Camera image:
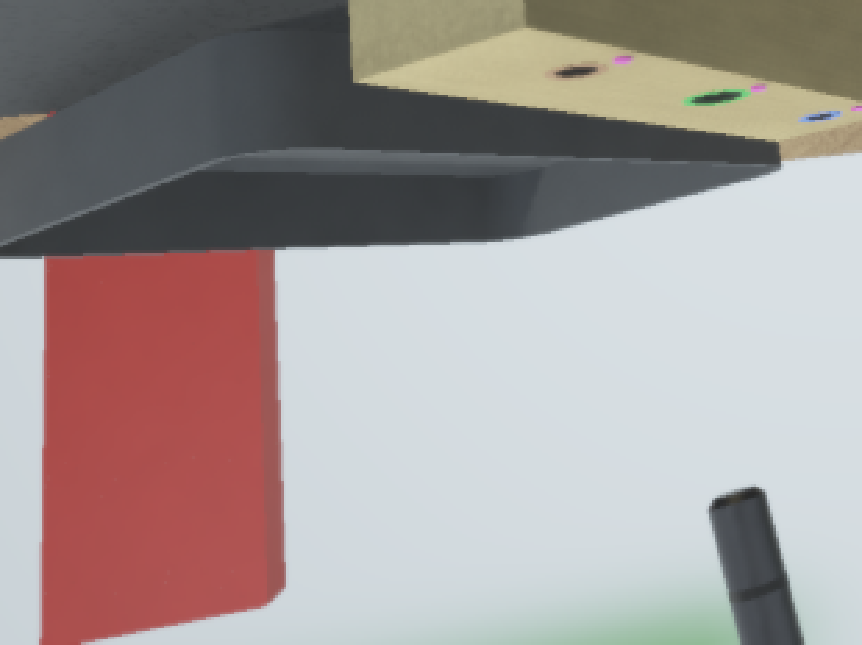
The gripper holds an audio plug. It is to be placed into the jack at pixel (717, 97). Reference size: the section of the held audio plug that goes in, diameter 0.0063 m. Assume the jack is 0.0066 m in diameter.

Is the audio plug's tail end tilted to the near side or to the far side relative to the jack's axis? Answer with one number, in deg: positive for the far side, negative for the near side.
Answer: -1

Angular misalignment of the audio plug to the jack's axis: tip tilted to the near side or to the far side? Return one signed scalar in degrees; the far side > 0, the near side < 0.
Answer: 1

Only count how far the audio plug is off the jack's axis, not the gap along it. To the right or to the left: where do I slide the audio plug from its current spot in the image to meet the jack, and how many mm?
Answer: To the right, 3.8 mm

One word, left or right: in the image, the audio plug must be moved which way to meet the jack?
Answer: right

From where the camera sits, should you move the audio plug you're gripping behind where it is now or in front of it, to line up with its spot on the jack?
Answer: Behind

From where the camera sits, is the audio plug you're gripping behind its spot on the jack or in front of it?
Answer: In front

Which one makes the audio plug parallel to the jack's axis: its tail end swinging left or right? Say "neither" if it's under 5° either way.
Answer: Left

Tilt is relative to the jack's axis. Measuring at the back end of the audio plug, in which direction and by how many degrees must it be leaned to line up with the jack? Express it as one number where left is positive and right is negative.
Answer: +7°
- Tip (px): (734, 491)
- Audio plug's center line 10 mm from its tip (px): (759, 592)
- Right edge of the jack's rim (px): (742, 94)
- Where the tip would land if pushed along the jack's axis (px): (681, 75)
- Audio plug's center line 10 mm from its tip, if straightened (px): (747, 594)
